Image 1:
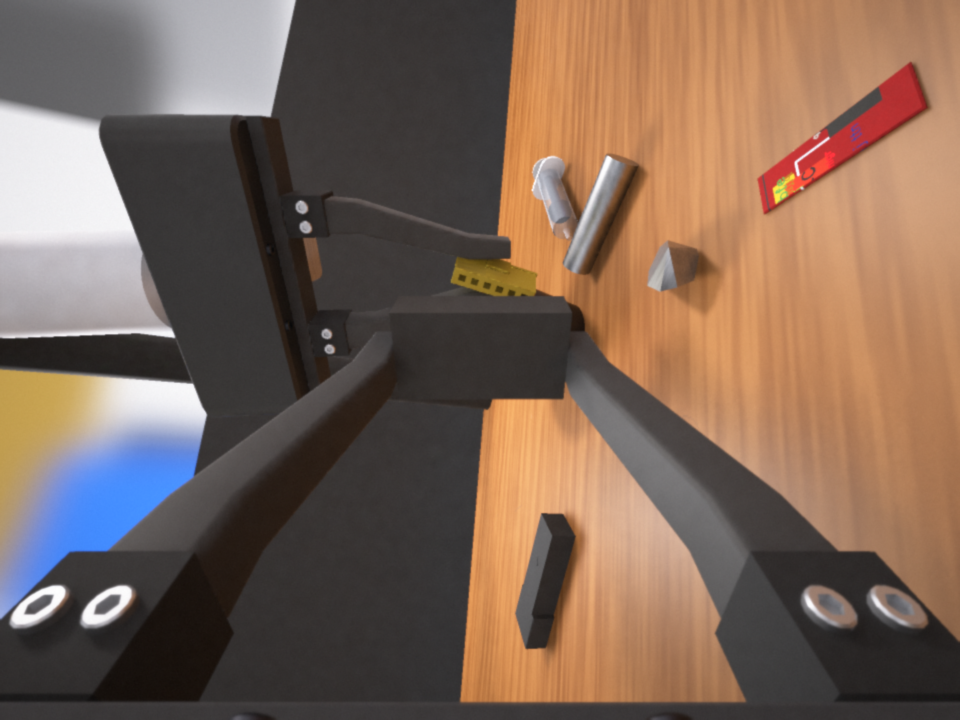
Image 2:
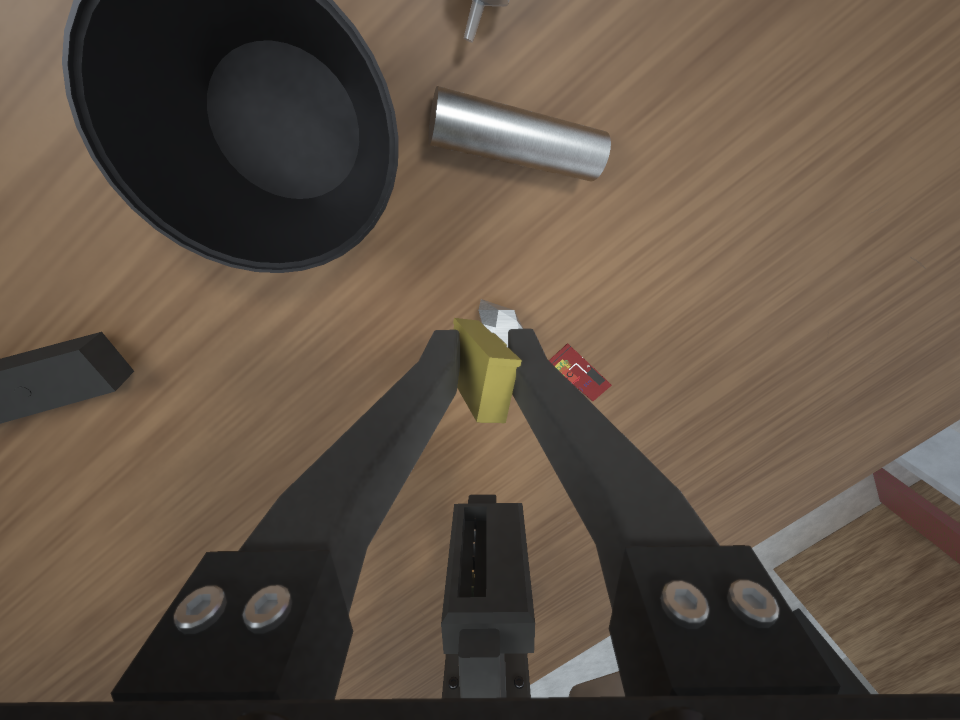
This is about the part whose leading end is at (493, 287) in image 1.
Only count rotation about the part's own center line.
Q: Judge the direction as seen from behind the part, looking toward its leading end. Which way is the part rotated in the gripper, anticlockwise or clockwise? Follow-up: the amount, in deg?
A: anticlockwise, 18°

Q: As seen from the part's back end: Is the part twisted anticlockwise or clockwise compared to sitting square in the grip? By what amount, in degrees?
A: anticlockwise, 18°

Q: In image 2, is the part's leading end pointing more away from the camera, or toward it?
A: away
